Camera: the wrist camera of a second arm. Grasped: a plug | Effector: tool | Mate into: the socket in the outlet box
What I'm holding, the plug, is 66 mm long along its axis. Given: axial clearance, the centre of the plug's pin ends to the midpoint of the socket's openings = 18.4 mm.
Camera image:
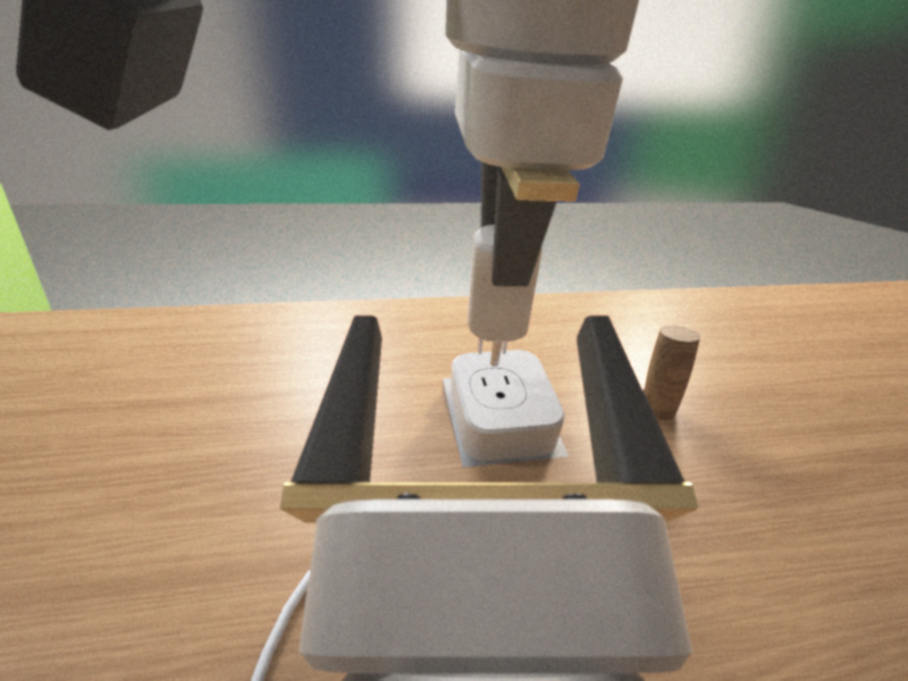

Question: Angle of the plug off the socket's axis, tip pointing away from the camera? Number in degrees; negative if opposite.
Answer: -1.6
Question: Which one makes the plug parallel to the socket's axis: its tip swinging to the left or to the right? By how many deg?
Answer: 0.6° left
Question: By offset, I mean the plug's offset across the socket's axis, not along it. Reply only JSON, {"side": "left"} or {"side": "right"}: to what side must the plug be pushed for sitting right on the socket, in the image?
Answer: {"side": "right"}
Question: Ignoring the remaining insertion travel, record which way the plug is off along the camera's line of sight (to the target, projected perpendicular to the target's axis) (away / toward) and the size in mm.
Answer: Away, 1.9 mm
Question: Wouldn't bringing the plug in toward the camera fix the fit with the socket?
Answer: Yes
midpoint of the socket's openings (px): (497, 387)
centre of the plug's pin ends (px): (492, 357)
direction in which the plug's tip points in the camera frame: [-0.05, 0.81, 0.59]
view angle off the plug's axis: 52.5°
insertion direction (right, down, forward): [-0.06, 0.79, 0.61]
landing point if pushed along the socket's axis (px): (488, 383)
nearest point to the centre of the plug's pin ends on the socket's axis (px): (502, 361)
